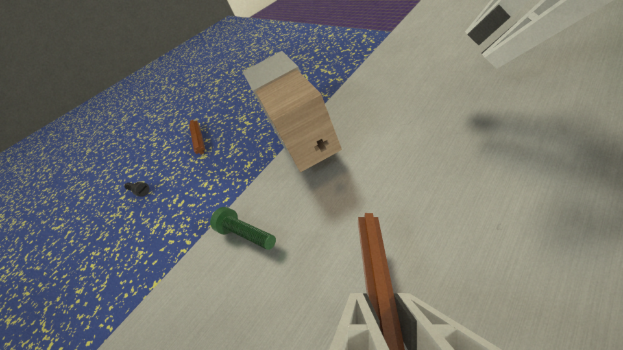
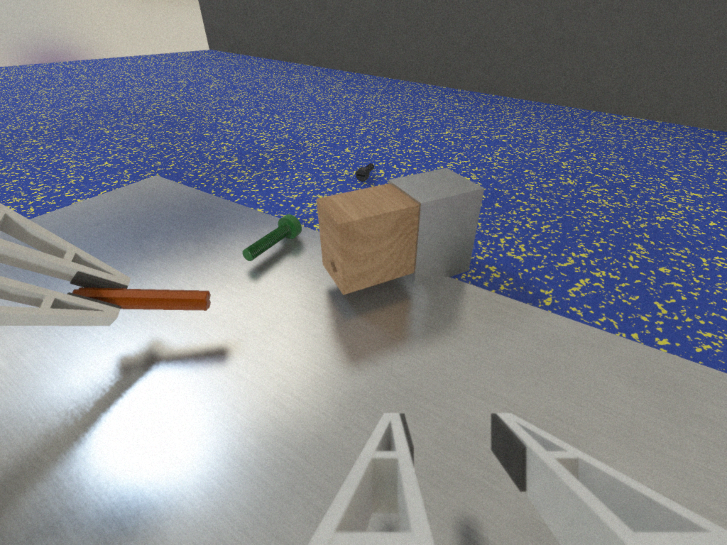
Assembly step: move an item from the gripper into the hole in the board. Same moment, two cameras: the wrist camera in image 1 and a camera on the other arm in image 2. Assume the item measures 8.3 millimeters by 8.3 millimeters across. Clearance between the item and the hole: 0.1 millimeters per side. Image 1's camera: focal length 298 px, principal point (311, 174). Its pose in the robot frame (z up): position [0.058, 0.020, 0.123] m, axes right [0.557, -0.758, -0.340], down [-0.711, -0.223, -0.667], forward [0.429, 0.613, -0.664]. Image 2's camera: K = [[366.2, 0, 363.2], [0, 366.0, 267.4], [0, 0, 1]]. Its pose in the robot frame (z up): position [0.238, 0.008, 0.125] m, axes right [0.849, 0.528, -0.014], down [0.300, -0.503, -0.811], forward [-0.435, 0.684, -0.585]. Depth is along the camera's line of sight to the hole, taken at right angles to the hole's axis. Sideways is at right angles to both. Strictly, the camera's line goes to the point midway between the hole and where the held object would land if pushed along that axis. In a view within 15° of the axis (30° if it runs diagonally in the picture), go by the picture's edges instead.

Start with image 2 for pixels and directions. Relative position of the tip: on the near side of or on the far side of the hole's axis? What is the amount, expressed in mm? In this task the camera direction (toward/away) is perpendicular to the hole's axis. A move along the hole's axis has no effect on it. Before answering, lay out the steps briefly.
Image 2: tip at (208, 300), hole at (333, 266)
Image 1: tip at (367, 219), hole at (321, 145)
Let g be the gap along the axis, d the offset away from image 2's camera, and s the offset downward in image 2
s ≈ -0.7 mm
In image 2 it looks 57.7 mm out along the axis: 0.96 g + 0.27 d = 57.7
In image 1 it looks -2.9 mm across the axis (right is positive): -0.89 d + 0.45 s = -2.9
Solving: g = 59.3 mm, d = 2.9 mm
Answer: 2.9 mm to the far side
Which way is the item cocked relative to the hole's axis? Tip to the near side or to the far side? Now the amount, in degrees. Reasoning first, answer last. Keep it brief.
If it were straight, the item would be seen about 93° from end-on
It's seen about 105° from end-on
Its back end leans 105 - 93 = 12° to the far side, so its tip points to the near side
Answer: 12° to the near side
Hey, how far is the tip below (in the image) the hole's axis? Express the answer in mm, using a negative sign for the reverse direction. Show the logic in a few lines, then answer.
Tip at (208, 300), hole at (333, 266)
Gap along the axis ≈ 59.2 mm
Pushed straight in, it lands at (331, 266)
Its miss has a component of 1.4 px toward the top of the picture
Scale that way ≈ 2.01 px/mm
Offset = 1.4 / 2.01 = 0.7 mm
Answer: -0.7
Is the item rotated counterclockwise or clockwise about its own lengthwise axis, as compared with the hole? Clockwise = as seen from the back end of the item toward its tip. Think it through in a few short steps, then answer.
Across its tip, its midline runs from (206, 308) to (210, 292)
Matched to the hole, that would run from (206, 306) to (210, 294)
So it's rolled about 20° clockwise
Answer: Clockwise
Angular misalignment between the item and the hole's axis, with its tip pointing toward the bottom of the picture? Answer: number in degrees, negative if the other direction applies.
18
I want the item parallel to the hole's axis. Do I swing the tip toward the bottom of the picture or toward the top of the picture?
Up
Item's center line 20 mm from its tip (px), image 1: (374, 258)
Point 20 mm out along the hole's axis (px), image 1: (335, 164)
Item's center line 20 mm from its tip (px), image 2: (160, 299)
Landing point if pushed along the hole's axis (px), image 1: (318, 149)
